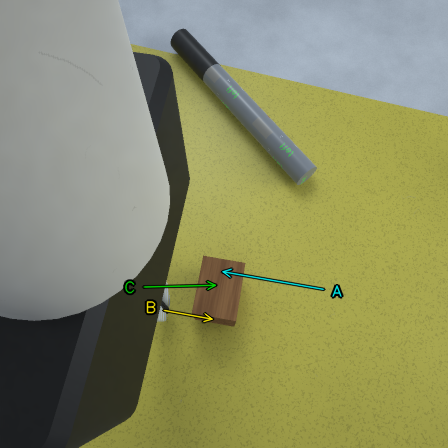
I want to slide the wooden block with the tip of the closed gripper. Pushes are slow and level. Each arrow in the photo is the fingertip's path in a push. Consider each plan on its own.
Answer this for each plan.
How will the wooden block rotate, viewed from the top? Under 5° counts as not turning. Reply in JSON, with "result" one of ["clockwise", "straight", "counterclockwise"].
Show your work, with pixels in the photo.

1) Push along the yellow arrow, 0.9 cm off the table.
Center of mass: (219, 292)
Path: (163, 310) to (212, 319)
Looking along the push, its line passes 1.4 cm right of the center of mass.
Pushing on the right turns it counterclockwise.
Answer: {"result": "counterclockwise"}

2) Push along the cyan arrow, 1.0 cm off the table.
Center of mass: (219, 292)
Path: (323, 289) to (223, 271)
Looking along the push, its line passes 1.2 cm right of the center of mass.
Pushing on the right turns it counterclockwise.
Answer: {"result": "counterclockwise"}
